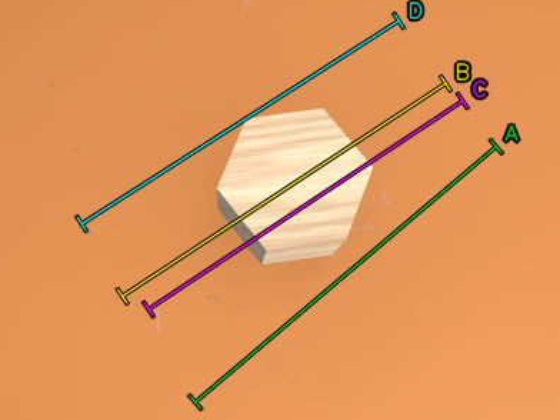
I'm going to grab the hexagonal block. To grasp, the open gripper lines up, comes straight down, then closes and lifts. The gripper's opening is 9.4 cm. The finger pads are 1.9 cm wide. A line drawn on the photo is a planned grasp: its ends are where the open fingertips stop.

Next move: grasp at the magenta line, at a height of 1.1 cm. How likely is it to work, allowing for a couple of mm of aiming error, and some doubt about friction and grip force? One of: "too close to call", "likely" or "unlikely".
likely
